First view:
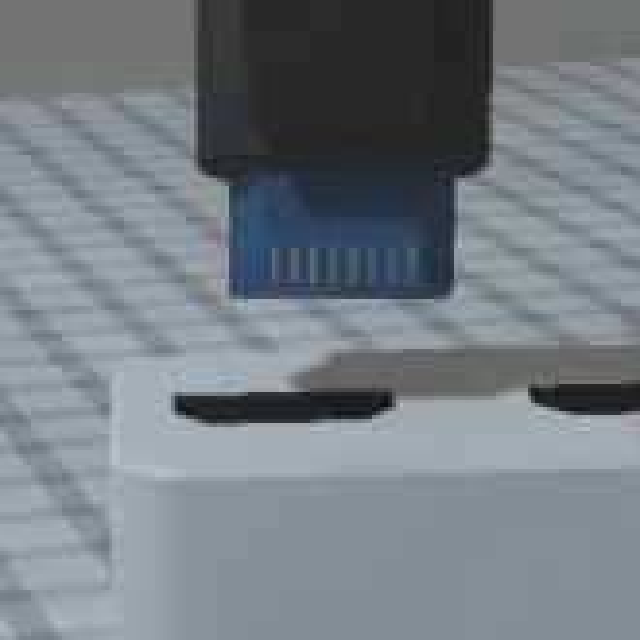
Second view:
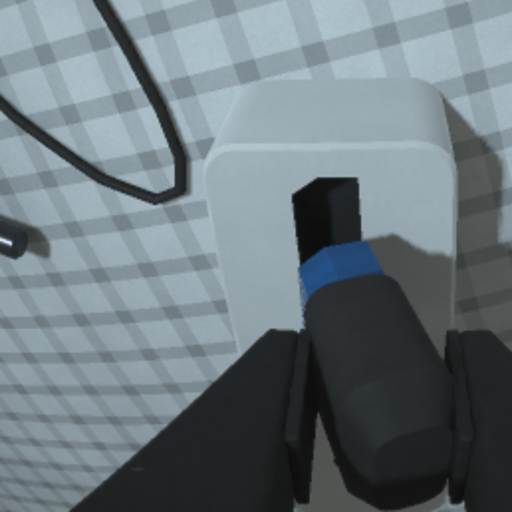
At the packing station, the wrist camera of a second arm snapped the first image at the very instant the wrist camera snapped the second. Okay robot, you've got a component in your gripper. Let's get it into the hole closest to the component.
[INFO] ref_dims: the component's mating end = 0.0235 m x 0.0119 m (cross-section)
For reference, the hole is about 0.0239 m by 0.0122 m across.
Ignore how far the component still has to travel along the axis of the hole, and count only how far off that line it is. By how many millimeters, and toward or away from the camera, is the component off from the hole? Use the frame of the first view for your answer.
2 mm away from the camera.

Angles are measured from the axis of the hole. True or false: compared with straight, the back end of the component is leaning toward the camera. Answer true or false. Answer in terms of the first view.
false

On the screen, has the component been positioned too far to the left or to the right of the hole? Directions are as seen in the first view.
It has been positioned too far to the right.

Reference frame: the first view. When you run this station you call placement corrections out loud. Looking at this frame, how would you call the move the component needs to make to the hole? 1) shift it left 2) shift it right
1
